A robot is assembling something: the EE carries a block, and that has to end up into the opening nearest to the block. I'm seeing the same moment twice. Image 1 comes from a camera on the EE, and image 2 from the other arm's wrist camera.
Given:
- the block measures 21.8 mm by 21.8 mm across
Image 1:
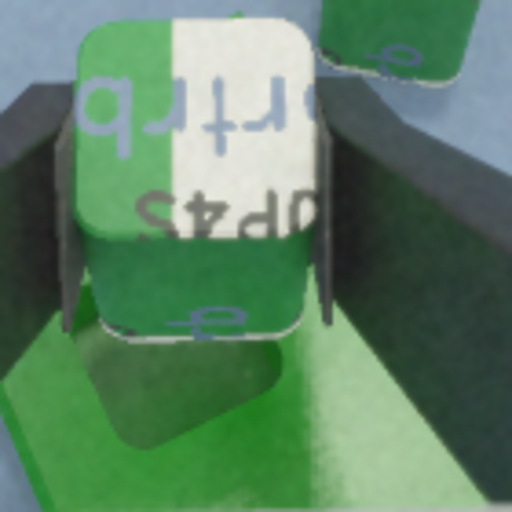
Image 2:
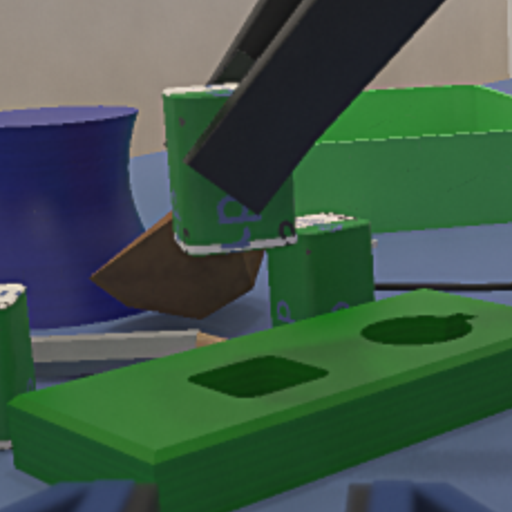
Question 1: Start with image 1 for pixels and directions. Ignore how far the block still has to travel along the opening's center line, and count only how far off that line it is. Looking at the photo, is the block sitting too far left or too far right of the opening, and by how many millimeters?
Too far right, 4.2 mm

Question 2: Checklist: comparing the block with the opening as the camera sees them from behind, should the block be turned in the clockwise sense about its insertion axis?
No

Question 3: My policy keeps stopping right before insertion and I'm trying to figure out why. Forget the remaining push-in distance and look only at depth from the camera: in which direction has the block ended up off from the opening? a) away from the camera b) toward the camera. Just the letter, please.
a

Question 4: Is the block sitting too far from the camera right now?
Yes

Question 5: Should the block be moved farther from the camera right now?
No
